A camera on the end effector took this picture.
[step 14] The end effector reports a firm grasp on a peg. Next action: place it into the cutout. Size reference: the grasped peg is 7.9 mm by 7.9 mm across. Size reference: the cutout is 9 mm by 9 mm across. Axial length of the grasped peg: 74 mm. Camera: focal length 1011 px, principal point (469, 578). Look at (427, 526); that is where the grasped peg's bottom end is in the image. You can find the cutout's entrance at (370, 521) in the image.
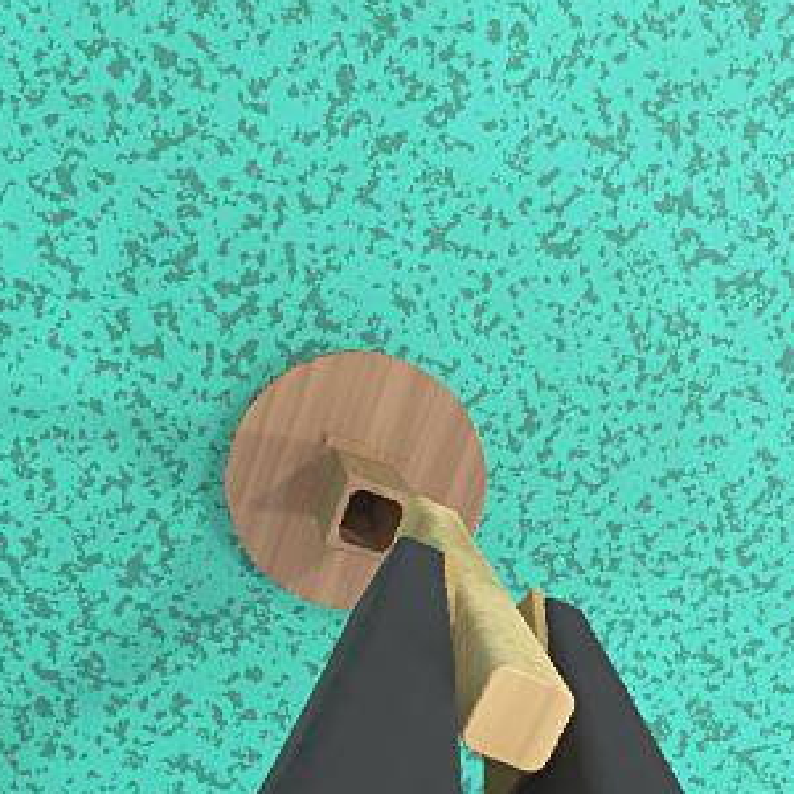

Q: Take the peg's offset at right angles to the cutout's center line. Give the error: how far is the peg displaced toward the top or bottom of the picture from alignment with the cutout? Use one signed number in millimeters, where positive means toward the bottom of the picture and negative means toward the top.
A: -1 mm

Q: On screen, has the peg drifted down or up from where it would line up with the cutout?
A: Up

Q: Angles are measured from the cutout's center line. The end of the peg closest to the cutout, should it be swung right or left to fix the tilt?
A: It should be swung left.

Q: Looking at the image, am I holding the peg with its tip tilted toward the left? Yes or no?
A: No

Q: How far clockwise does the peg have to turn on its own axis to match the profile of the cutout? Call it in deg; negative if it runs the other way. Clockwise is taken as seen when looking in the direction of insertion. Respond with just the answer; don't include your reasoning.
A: -5

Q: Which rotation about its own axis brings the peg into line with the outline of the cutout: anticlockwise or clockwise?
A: Anticlockwise

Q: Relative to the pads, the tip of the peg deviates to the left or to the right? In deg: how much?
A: Right, 4°

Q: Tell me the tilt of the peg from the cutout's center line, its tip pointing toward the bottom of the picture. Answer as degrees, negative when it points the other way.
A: 1

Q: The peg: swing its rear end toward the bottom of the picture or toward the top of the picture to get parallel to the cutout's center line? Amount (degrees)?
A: Down, 1°

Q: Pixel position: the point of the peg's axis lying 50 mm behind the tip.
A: (475, 629)

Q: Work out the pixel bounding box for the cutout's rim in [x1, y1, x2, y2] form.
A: [334, 486, 406, 555]

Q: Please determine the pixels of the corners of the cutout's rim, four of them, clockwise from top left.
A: (353, 486), (406, 504), (387, 555), (334, 538)

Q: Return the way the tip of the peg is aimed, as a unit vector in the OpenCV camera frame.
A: [-0.14, -0.27, 0.95]

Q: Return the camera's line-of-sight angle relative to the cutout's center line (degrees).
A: 14°

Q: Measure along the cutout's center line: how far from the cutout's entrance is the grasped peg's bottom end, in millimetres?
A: Hard to tell when looking along the axis: roughly 0 to 15 mm. A side view would help.

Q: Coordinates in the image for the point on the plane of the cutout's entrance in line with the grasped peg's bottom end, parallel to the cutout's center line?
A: (417, 512)
